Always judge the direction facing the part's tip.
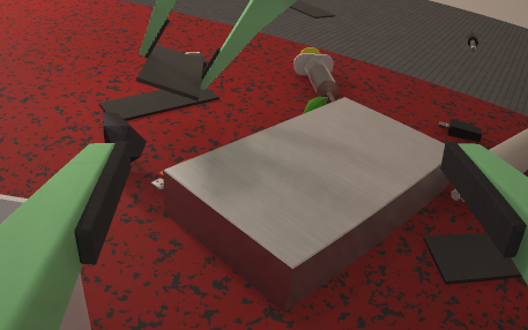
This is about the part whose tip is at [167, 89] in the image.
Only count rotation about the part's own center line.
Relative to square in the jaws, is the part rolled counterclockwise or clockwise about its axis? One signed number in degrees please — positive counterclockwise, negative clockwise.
12

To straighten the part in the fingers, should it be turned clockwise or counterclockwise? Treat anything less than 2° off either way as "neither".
clockwise

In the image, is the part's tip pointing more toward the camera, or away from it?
toward
